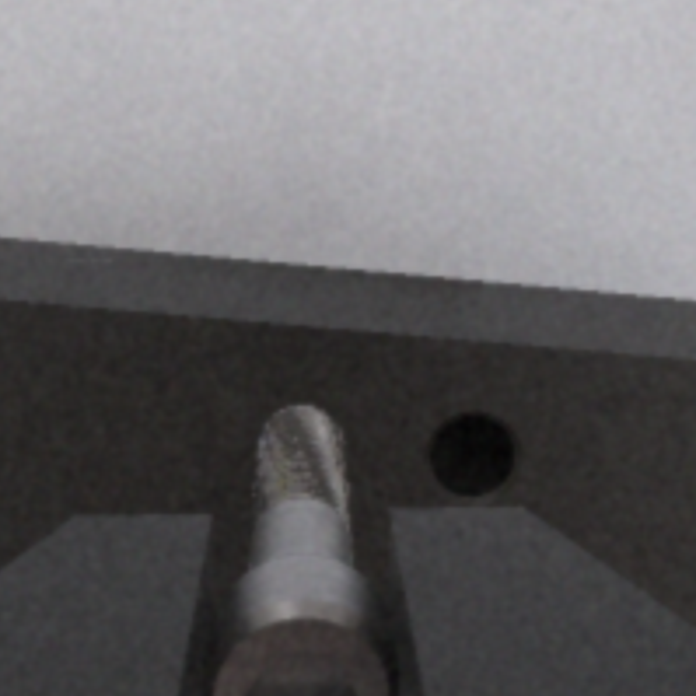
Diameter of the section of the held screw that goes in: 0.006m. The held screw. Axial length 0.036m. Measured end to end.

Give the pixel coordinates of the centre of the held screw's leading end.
[300, 444]

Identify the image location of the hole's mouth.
[473, 459]

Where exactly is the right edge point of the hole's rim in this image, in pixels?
[515, 453]

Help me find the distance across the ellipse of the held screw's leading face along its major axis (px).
83 px

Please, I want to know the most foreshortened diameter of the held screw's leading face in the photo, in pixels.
79 px

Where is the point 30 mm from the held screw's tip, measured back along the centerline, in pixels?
[301, 636]

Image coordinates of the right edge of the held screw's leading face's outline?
[342, 439]

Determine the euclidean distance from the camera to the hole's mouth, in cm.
12.3 cm

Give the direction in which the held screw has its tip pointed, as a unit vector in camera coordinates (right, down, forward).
[-0.10, -0.17, 0.98]

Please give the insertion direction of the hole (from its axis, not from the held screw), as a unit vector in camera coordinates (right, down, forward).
[-0.08, -0.17, 0.98]

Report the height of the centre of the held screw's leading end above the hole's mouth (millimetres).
12.8 mm

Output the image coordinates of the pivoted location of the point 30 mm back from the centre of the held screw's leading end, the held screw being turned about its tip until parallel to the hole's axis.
[288, 636]

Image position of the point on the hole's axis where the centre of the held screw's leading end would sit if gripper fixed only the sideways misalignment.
[489, 518]

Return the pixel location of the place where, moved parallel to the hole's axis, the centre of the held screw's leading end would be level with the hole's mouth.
[304, 391]

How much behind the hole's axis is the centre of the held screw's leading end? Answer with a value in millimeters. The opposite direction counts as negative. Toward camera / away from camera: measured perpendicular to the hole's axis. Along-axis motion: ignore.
-7.2

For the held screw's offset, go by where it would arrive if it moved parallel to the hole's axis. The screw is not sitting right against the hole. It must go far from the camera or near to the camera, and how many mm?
Far from the camera, by 7.2 mm.

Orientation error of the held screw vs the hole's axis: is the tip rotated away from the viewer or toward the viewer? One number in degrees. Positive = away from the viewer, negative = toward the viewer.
-0.2

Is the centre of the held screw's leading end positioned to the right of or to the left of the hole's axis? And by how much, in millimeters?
Left, 12.6 mm

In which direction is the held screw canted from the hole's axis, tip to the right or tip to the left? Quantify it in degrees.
Left, 1.2°

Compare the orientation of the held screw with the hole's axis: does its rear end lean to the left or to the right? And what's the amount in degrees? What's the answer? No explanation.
Right, 1.2°
